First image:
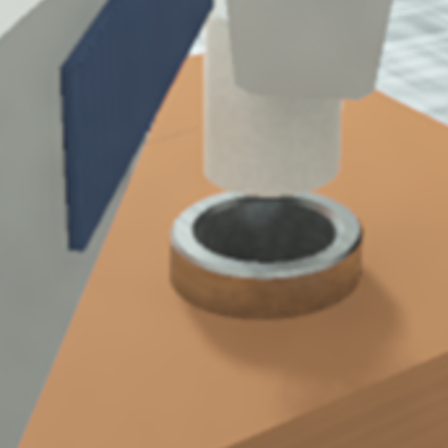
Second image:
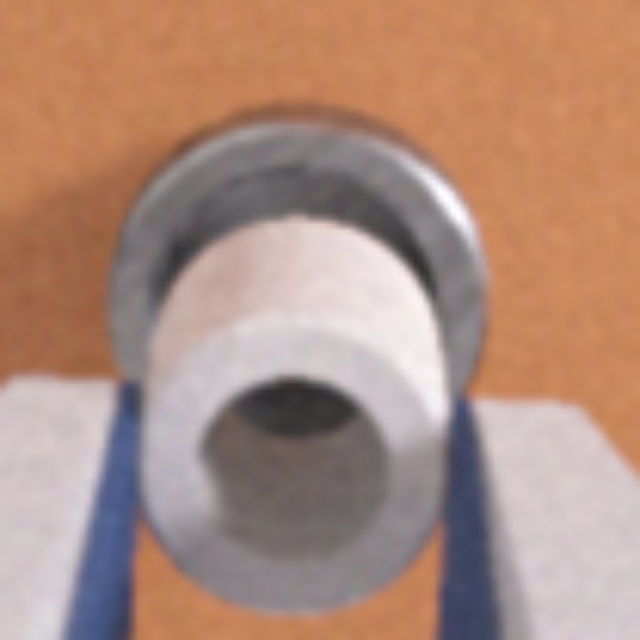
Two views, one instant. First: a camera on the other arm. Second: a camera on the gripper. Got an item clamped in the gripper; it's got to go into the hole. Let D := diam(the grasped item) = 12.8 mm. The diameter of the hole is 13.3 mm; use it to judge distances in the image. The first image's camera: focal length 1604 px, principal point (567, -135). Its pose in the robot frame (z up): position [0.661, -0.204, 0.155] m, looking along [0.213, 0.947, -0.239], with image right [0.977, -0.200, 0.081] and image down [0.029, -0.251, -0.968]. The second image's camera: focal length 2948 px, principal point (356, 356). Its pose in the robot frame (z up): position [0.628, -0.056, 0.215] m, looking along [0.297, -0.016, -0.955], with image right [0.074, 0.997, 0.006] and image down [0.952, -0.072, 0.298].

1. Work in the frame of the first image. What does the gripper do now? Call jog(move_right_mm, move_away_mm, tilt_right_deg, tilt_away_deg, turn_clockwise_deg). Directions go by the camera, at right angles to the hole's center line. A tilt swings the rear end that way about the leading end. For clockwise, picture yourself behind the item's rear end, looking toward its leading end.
jog(-0.2, 0.0, 1, 0, 0)
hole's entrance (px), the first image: (268, 227)
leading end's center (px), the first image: (272, 167)
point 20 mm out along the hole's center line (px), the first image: (275, 32)
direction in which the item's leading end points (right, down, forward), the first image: [-0.06, 0.97, 0.24]
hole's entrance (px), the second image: (298, 312)
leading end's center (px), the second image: (296, 356)
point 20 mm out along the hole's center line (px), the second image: (292, 451)
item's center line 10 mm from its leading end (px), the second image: (294, 422)
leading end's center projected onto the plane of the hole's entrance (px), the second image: (298, 316)
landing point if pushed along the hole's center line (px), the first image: (270, 227)
